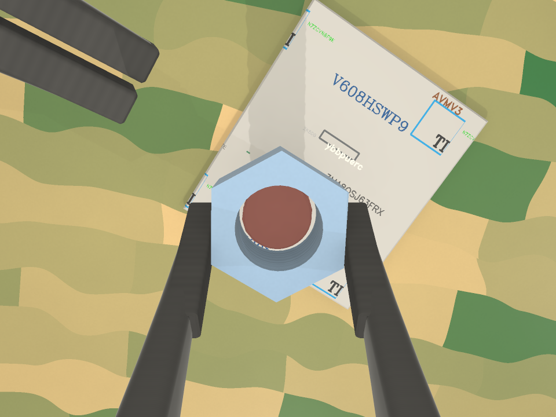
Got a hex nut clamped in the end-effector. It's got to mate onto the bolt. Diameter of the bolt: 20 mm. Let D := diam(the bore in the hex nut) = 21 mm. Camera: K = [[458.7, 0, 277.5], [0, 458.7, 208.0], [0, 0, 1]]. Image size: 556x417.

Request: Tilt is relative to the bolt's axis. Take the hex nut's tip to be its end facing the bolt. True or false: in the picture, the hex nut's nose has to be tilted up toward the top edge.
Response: True
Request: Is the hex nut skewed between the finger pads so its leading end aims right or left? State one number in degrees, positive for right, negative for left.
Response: -1
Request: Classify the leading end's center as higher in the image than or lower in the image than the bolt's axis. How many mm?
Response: 1 mm higher
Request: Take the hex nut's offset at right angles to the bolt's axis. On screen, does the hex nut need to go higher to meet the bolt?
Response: No
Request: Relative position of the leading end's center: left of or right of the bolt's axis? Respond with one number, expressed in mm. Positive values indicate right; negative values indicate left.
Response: 0
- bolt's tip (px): (277, 216)
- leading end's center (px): (277, 213)
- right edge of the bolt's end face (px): (309, 216)
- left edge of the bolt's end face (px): (244, 216)
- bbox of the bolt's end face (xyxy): [244, 184, 309, 247]
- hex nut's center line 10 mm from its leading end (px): (278, 222)
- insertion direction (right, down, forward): [0.00, -0.23, 0.97]
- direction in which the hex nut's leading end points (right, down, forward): [-0.02, -0.20, 0.98]
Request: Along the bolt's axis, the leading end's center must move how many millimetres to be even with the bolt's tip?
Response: Can't tell exactly from nearly end-on: probably 0 to 13 mm. A look from the side would help.
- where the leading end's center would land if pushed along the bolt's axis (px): (277, 212)
